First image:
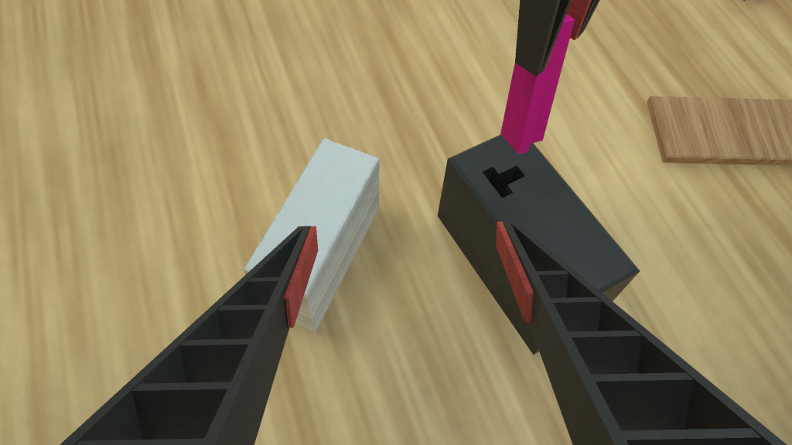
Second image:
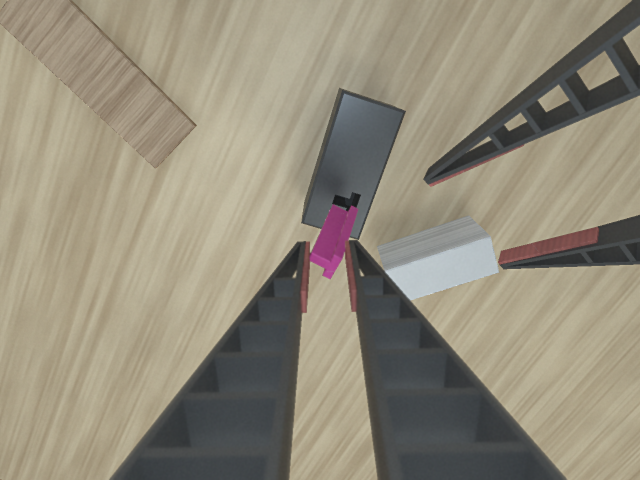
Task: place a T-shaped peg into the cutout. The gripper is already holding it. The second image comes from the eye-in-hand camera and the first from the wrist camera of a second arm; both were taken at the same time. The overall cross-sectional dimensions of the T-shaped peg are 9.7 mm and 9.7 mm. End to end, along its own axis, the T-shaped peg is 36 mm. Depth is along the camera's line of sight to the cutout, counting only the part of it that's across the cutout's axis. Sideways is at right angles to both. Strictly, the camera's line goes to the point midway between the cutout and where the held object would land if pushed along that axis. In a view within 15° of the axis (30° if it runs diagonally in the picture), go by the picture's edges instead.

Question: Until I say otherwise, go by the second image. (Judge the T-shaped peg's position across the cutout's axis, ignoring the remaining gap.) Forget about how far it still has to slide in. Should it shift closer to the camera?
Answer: No
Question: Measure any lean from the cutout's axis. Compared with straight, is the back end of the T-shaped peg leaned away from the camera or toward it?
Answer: Away from the camera
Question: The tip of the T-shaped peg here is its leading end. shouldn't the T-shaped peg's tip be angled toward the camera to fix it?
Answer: no
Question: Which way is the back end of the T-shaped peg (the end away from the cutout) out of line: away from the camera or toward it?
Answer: Away from the camera
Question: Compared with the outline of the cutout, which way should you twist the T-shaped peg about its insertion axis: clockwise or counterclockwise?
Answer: Twist it counterclockwise.
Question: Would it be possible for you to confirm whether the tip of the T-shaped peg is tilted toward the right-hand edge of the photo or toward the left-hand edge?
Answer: It is tilted toward the right-hand edge.
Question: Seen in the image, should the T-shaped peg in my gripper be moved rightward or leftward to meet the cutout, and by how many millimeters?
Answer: Rightward, 1.9 mm
